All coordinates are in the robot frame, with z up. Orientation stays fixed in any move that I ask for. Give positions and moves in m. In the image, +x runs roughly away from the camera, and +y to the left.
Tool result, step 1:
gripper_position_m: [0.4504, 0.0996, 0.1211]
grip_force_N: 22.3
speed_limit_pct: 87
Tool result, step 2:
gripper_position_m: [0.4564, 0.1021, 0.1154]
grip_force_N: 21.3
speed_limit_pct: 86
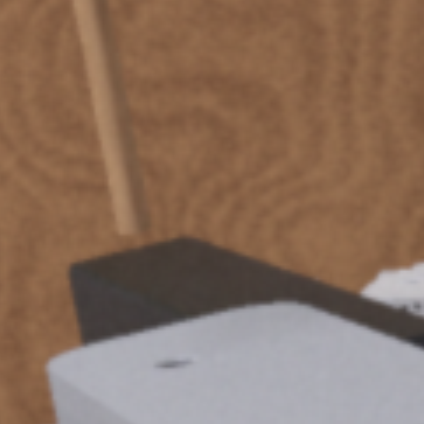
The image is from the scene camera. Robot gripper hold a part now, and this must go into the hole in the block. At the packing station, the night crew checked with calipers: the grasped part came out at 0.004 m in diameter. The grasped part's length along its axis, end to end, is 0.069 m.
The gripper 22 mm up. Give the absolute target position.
[0.4564, 0.1021, 0.1374]

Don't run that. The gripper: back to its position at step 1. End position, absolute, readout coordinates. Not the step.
[0.4504, 0.0996, 0.1211]
